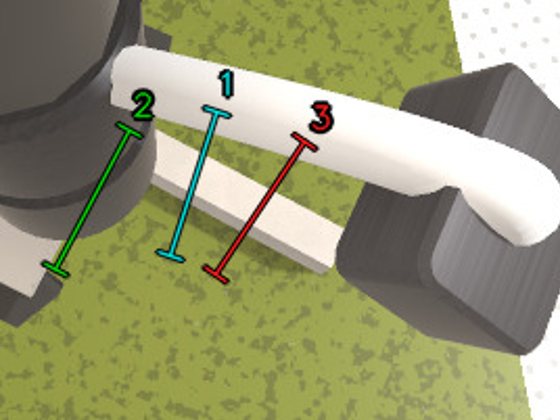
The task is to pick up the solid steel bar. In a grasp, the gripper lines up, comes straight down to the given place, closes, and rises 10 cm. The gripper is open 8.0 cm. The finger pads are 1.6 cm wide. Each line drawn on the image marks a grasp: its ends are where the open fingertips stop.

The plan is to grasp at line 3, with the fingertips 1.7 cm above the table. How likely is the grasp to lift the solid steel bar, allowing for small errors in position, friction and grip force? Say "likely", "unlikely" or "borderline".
likely
